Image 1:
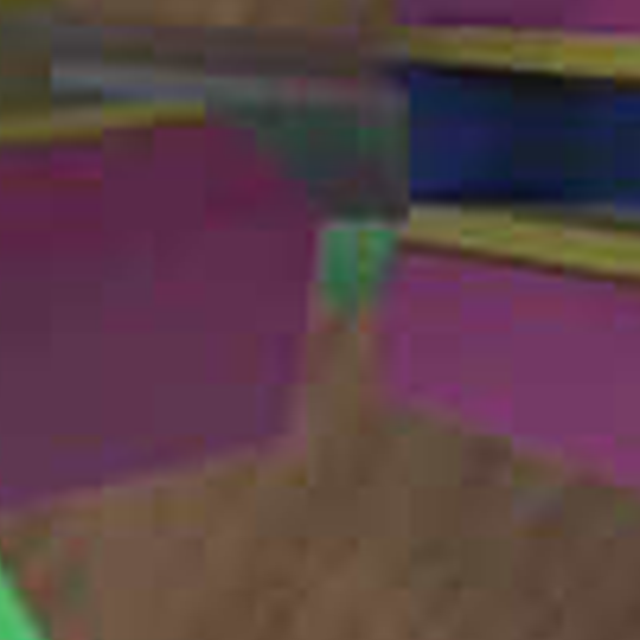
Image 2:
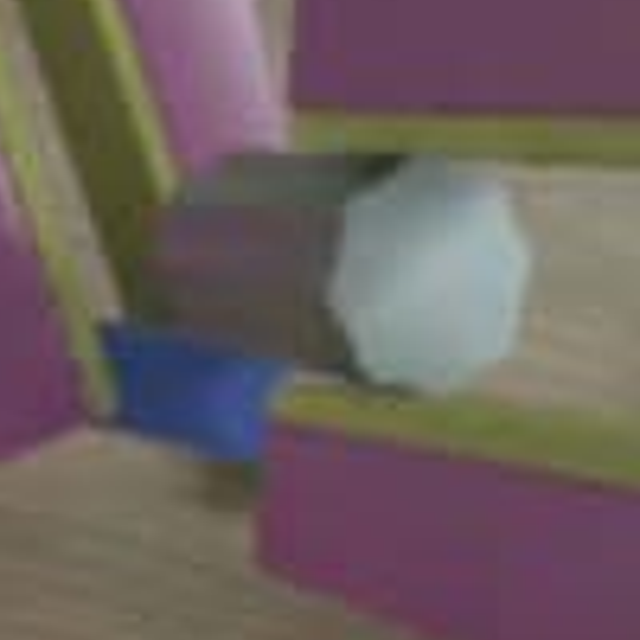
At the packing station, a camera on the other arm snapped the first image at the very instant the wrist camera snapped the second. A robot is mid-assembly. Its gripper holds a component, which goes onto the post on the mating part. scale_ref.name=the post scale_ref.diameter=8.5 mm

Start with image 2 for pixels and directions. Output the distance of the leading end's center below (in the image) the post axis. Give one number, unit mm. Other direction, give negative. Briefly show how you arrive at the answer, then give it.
Leading end at (241, 254), post at (250, 401)
Gap along the axis ≈ 0.6 mm
Pushed straight on, it lands at (236, 254)
Its miss has a component of 143.9 px up in the image
Scale that way ≈ 14.52 px/mm
Offset = 143.9 / 14.52 = 9.9 mm
So: -9.9

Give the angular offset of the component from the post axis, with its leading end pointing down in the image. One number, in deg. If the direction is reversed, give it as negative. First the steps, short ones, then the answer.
Leading end at (241, 254)
20 mm back along its center line: (421, 275)
If it were straight, that would be at (419, 267)
The difference has a component of 7.7 px down in the image
At about 16.61 px/mm, that's 7.7 / 16.61 = 0.5 mm
Its back end leans asin(0.5 / 20) = 1° that way, so its leading end points up in the image
So: -1

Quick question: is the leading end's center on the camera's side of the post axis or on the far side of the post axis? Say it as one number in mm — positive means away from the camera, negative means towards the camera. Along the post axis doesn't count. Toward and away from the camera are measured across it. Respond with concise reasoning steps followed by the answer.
Image 2: leading end at (241, 254), post at (250, 401)
Image 1: leading end at (332, 170), post at (239, 118)
Let g be the gap along the axis, d the offset away from image 2's camera, and s the offset downward in image 2
s ≈ -9.9 mm
In image 2 it looks -2.2 mm out along the axis: 0.54 g + 0.84 d + 0.05 s = -2.2
In image 1 it looks -5.2 mm out along the axis: 0.82 g + 0.27 d + 0.51 s = -5.2
Solving: g = 0.6 mm, d = -2.4 mm
So: -2.4

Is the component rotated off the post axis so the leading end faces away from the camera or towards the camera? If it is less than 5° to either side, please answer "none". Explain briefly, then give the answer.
Leading end at (241, 254)
20 mm back along its center line: (421, 275)
If it were straight, that would be at (419, 267)
The difference has a component of 3.2 px away from the camera
At about 13.8 px/mm, that's 3.2 / 13.8 = 0.2 mm
Its back end leans asin(0.2 / 20) = 1° that way, so its leading end points towards the camera
So: none
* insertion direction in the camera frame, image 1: [0.89, 0.09, 0.46]
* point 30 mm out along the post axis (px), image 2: (536, 454)
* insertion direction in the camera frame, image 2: [-0.38, 0.03, 0.92]
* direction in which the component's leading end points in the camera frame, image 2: [-0.39, 0.00, 0.92]
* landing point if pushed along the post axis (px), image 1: (342, 171)
